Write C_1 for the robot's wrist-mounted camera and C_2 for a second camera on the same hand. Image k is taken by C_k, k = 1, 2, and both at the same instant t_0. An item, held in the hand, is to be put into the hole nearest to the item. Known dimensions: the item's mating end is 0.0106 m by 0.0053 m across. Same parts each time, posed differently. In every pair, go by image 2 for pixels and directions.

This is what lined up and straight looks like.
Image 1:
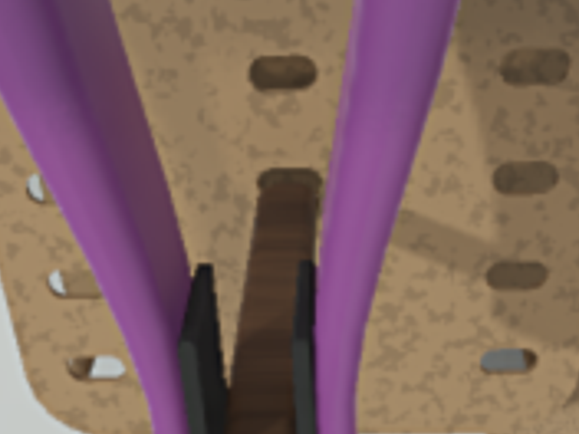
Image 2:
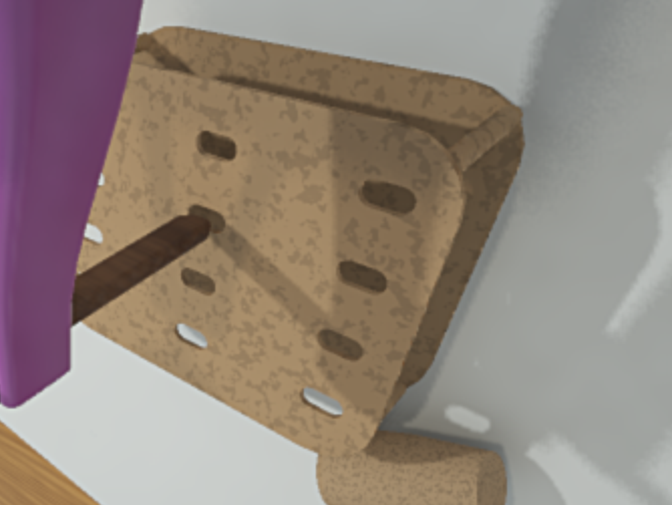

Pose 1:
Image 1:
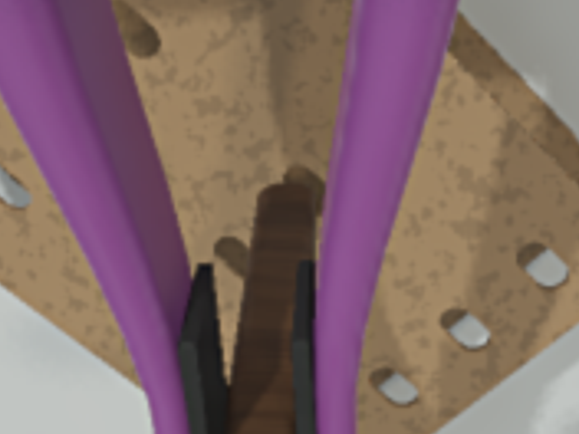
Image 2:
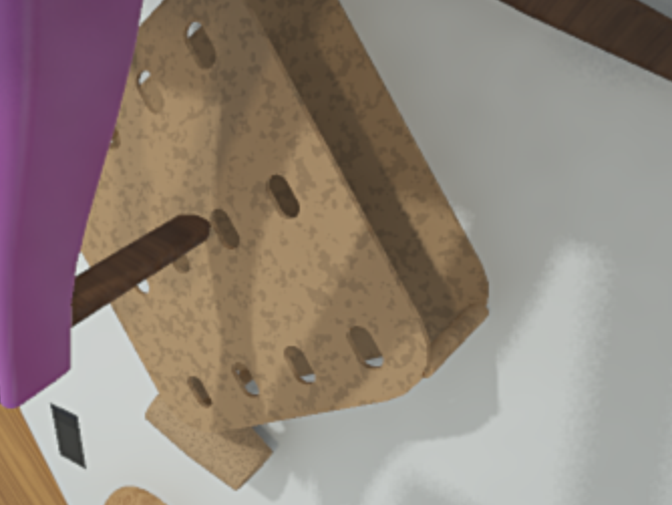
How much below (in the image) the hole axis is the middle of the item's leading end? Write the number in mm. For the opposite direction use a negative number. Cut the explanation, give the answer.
-4.5

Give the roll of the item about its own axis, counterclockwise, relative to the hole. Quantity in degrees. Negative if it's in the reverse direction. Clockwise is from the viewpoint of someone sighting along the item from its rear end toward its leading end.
41

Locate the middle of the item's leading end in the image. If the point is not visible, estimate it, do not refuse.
(200, 222)

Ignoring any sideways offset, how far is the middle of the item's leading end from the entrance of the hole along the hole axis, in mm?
7.0 mm

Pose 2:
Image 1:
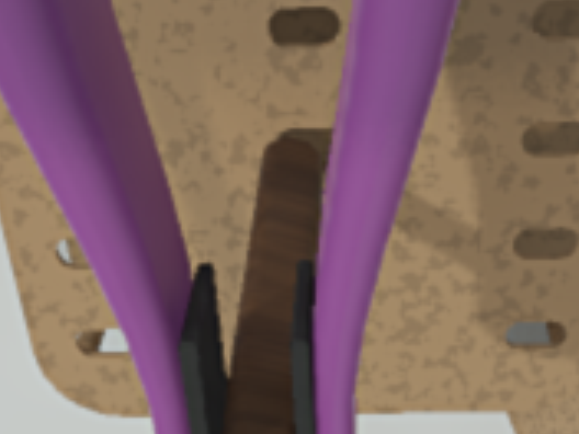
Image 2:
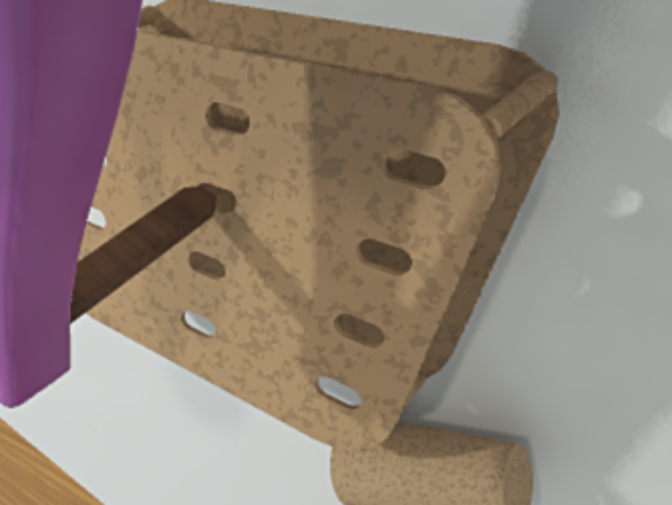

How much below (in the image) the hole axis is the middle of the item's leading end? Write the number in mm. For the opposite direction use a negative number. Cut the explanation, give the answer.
-1.7

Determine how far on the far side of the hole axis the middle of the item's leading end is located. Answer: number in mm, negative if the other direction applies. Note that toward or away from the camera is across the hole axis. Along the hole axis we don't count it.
1.7

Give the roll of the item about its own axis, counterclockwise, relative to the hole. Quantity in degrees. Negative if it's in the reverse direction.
-18

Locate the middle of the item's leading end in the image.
(206, 195)

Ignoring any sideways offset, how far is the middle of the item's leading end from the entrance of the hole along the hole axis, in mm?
0.4 mm

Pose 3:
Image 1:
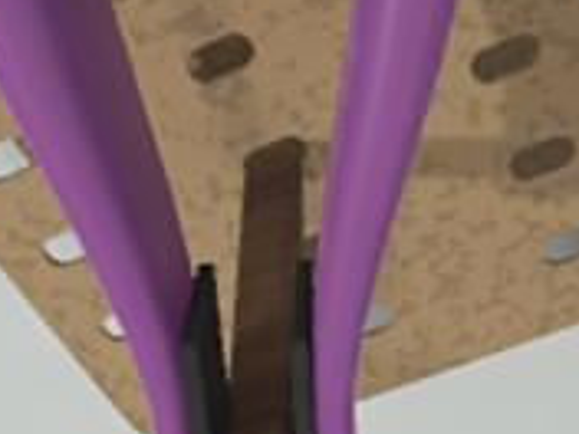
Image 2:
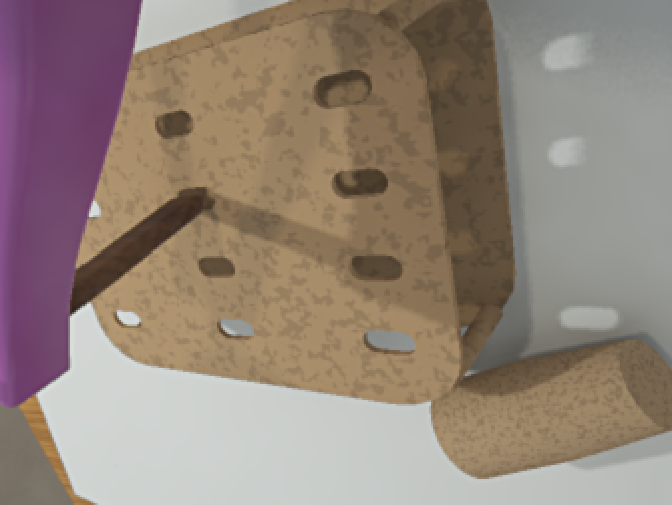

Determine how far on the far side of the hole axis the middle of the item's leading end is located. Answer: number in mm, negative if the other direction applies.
0.3

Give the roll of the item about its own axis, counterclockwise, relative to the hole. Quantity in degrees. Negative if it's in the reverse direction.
0

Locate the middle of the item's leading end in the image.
(193, 200)

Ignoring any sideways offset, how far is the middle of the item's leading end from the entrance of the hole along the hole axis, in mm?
0.6 mm
